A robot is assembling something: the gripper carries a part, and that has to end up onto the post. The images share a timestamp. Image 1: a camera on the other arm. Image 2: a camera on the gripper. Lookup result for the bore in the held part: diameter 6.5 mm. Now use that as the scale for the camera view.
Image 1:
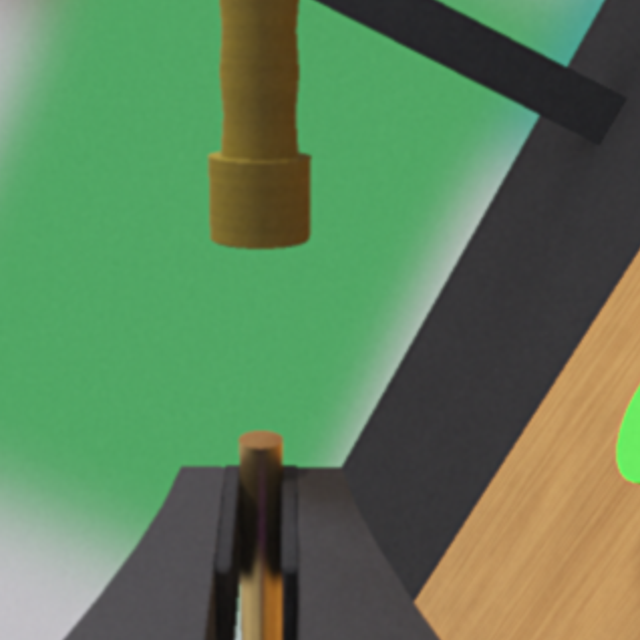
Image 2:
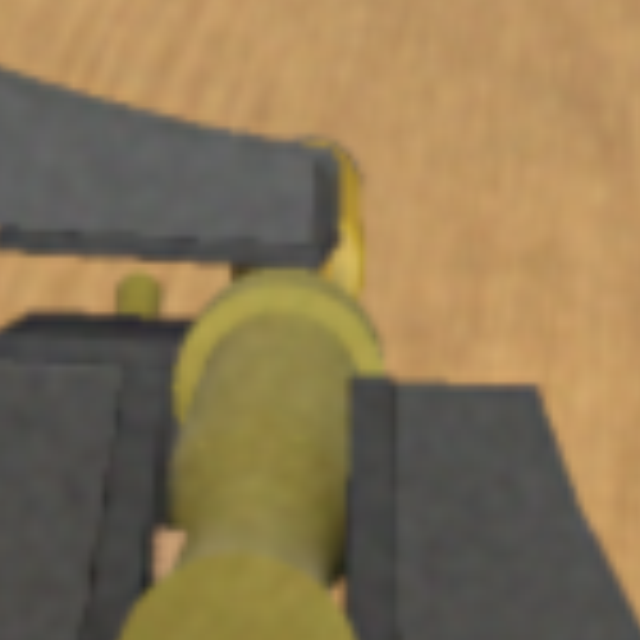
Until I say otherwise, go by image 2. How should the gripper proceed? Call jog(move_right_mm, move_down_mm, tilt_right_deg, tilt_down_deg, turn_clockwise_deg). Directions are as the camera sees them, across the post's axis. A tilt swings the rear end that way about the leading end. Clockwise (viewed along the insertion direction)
jog(0.0, 0.0, 0, 0, 0)
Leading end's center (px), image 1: (260,239)
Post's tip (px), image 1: (260,439)
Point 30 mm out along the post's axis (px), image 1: (260,223)
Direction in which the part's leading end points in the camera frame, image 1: [-0.01, 0.95, 0.32]
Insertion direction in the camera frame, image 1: [-0.01, 0.95, 0.32]
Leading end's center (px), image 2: (283,367)
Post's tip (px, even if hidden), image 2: (291,317)
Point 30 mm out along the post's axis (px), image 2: (283,371)
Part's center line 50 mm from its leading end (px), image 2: (263,504)
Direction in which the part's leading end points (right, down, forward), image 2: [0.02, -0.01, 1.00]
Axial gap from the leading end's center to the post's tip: 28.0 mm
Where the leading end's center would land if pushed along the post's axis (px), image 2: (291,317)
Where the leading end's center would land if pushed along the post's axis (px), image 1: (260,439)
